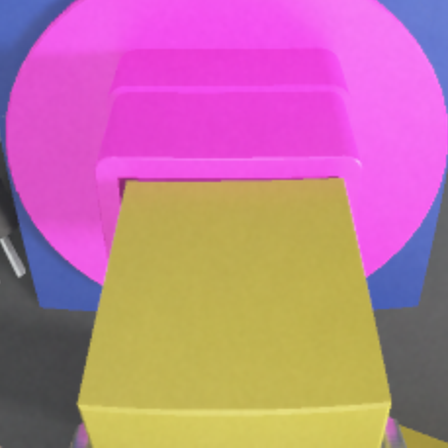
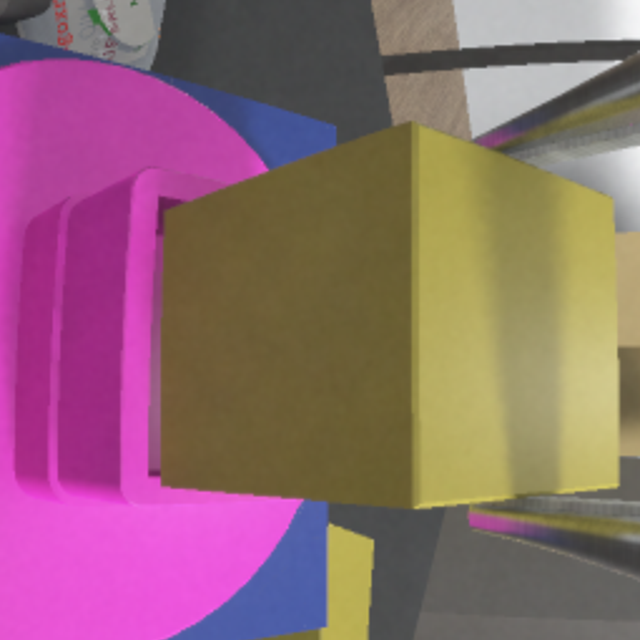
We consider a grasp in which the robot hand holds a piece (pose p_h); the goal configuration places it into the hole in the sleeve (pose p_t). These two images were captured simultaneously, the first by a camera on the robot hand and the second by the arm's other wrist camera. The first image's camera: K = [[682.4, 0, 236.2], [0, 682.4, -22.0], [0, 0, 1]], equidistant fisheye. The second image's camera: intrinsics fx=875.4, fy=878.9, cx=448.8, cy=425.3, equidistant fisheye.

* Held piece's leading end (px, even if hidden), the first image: (237, 258)
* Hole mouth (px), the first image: (229, 257)
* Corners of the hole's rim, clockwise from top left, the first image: (117, 177), (339, 176), (323, 320), (136, 321)
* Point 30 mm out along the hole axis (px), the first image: (229, 348)
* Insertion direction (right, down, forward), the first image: [-0.01, -0.35, 0.94]
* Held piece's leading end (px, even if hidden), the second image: (268, 354)
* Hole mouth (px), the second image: (264, 344)
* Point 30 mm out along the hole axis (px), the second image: (364, 332)
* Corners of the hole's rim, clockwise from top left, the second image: (158, 195), (363, 237), (359, 472), (147, 477)
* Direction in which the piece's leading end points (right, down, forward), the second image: [-0.75, 0.01, 0.66]
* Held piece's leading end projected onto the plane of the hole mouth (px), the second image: (266, 354)
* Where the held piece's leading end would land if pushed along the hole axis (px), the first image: (237, 256)
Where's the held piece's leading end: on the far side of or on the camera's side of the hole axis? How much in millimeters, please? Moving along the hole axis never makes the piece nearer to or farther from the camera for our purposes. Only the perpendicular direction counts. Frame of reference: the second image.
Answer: 0 mm
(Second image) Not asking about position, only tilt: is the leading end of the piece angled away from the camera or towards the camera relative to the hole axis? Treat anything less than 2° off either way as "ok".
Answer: ok
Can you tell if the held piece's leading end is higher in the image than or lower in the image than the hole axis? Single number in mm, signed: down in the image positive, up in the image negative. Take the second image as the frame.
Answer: 2
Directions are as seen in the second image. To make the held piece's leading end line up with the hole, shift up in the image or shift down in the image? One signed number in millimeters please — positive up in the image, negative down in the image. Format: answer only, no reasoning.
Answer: 2
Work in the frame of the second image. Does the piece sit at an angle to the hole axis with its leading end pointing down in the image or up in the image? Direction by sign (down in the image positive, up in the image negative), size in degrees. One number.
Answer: 0
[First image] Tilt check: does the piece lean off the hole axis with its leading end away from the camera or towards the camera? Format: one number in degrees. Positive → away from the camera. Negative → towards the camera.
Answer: 1
